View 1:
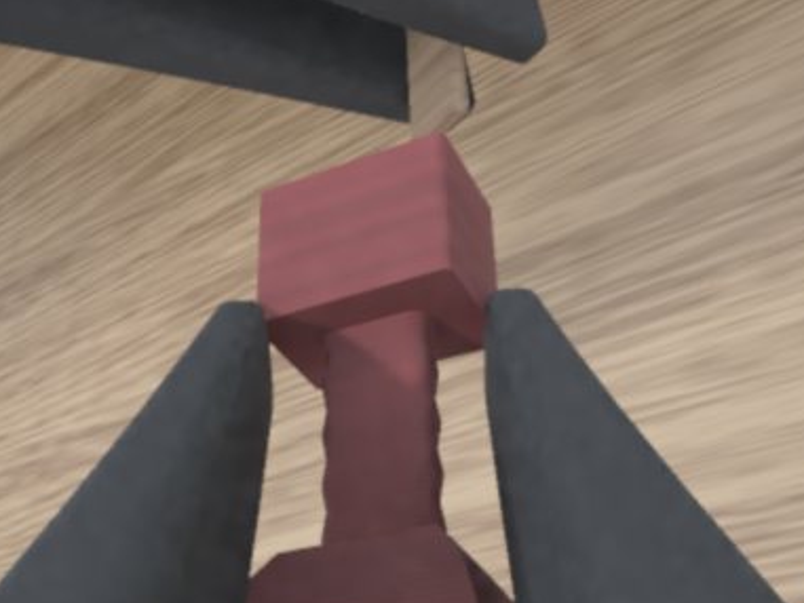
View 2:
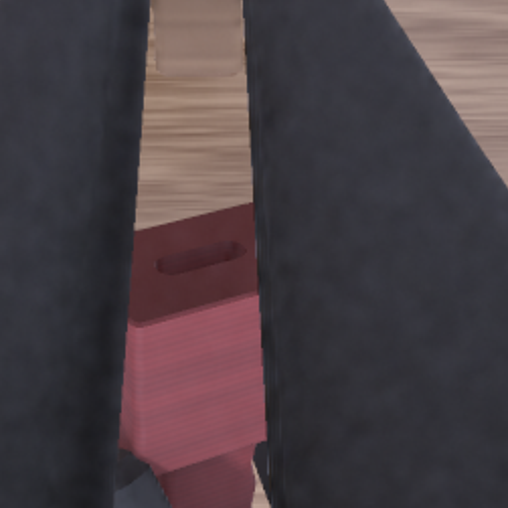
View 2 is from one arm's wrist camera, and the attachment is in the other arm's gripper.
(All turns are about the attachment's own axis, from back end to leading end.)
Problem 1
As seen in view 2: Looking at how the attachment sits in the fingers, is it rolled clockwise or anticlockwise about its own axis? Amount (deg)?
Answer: Clockwise, 22.6°
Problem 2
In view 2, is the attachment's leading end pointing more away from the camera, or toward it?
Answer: Toward
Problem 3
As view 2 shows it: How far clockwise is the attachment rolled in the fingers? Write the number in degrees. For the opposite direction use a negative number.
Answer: +22.6
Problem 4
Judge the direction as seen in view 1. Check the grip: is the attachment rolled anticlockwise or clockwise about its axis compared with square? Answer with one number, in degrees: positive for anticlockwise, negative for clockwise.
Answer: +22.6
